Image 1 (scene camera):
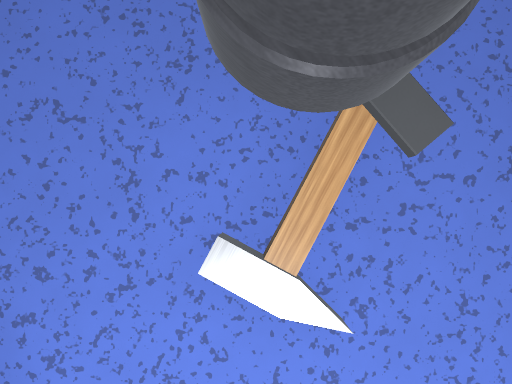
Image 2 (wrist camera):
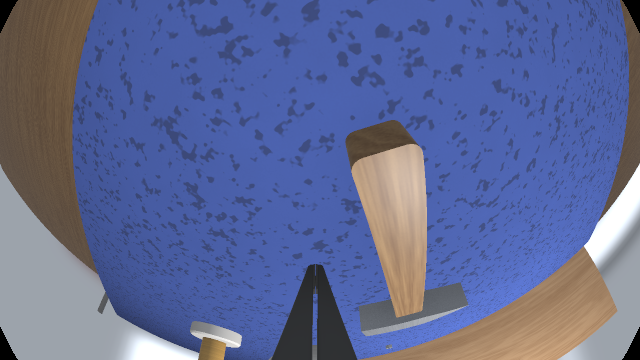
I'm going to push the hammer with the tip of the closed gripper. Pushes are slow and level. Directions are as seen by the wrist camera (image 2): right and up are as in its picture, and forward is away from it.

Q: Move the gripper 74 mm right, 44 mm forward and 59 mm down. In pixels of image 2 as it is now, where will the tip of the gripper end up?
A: (402, 303)

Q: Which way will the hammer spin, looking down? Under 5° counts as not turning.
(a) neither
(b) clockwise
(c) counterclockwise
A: b
